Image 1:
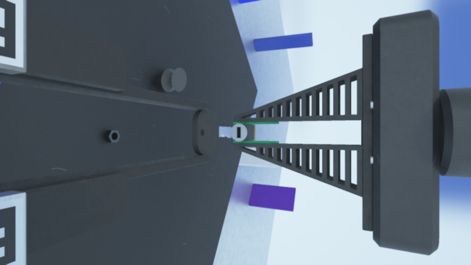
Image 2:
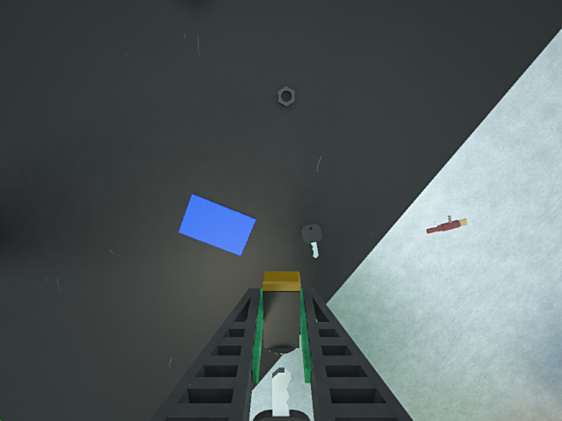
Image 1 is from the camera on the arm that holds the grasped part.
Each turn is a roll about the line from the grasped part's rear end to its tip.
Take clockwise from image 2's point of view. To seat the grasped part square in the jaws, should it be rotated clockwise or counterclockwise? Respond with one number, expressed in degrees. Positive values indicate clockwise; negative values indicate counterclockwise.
0
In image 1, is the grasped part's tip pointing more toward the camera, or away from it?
away
